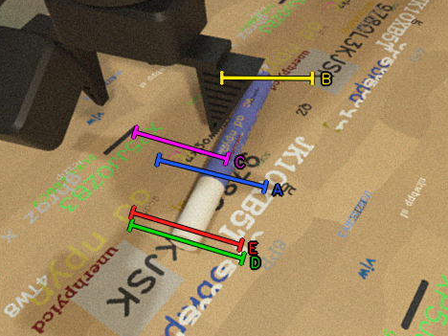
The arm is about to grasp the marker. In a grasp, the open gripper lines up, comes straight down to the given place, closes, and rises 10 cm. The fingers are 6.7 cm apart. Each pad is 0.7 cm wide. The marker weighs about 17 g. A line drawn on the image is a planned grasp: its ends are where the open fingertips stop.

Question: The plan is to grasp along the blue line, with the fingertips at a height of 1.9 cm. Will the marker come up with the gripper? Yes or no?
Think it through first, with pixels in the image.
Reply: Open fingertips: (158, 159) and (265, 186)
Way in: clear.
Between the pads: nothing. They close 0.3 cm short of it.
Answer: No
